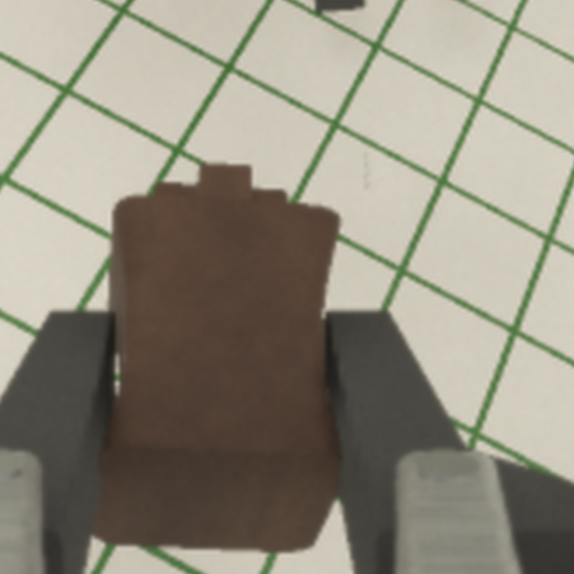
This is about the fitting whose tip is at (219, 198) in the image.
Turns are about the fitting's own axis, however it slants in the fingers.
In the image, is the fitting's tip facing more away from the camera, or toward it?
away

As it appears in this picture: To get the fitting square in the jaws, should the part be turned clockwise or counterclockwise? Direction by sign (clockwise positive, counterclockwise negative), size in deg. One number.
-5.6

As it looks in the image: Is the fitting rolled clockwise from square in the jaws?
yes

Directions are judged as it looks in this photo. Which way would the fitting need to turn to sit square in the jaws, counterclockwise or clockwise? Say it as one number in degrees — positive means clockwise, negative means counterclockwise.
-5.6
